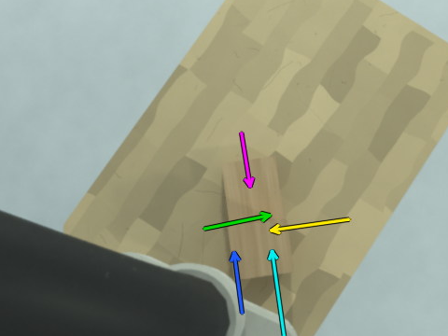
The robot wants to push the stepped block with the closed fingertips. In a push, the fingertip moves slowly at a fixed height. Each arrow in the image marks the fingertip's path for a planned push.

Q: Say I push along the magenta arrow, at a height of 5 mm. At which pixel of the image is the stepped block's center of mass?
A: (258, 233)

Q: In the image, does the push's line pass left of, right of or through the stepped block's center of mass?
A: Through it

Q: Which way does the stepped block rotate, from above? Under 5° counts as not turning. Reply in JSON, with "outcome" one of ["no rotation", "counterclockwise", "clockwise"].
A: {"outcome": "no rotation"}
